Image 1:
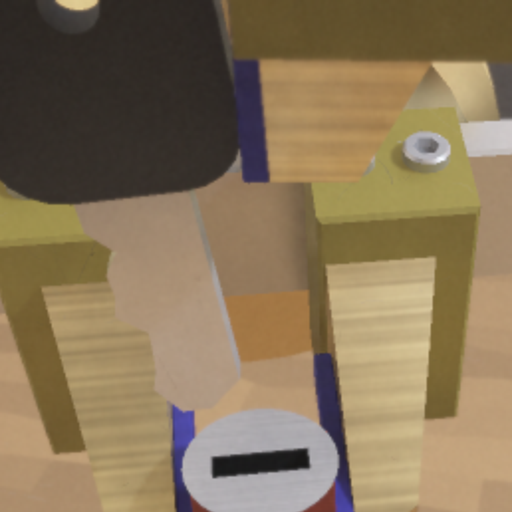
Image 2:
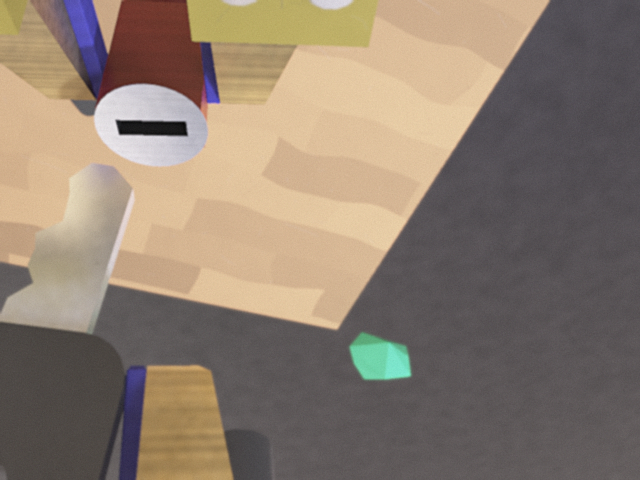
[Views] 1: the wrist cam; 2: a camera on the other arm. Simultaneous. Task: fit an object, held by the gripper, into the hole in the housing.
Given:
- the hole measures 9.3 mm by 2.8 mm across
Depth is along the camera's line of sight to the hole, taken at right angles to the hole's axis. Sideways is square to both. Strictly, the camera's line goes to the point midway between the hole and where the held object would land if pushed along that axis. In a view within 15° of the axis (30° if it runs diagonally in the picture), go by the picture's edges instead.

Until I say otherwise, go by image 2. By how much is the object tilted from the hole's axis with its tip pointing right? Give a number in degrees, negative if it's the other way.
6
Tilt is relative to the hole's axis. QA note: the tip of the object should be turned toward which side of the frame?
Left
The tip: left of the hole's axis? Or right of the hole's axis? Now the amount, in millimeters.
4.9 mm left
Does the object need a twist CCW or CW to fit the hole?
It needs a 5° twist CCW.
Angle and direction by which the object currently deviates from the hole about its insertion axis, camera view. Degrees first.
5° clockwise
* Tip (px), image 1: (198, 400)
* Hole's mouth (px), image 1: (260, 463)
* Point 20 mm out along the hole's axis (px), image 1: (243, 297)
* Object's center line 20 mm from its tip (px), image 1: (140, 217)
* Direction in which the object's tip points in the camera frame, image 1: [0.09, 0.67, 0.74]
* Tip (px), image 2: (103, 170)
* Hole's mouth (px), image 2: (152, 128)
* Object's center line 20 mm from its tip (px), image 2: (52, 309)
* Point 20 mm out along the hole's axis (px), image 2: (133, 249)
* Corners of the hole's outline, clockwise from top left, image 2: (114, 119), (186, 121), (188, 136), (118, 134)
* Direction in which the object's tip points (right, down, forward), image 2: [0.06, -0.80, 0.60]
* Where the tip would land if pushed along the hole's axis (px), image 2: (113, 124)
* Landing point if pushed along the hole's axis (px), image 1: (207, 464)
